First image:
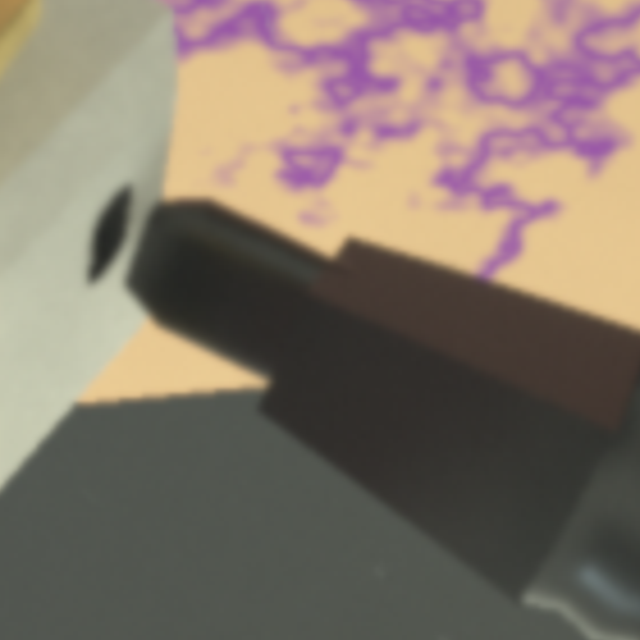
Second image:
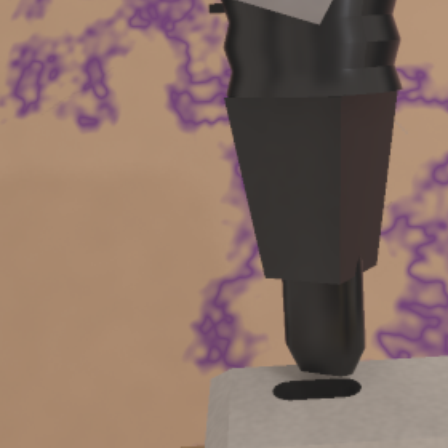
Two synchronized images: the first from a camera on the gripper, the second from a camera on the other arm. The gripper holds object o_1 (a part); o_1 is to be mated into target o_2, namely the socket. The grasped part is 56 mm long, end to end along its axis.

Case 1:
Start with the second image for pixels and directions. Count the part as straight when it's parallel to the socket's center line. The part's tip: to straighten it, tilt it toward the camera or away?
Away, by 10°.

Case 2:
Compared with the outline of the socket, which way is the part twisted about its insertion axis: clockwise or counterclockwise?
It's twisted clockwise.

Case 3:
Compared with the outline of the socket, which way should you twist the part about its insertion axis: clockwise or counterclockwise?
Twist it counterclockwise.

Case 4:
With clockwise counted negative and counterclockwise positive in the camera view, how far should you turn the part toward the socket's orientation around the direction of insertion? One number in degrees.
+31°

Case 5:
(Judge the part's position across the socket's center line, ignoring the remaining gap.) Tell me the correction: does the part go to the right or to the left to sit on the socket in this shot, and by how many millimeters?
To the left, 0.9 millimeters

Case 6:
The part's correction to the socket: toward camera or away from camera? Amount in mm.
Toward camera, 1.2 mm.

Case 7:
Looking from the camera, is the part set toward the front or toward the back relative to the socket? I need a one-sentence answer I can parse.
It is set toward the back.
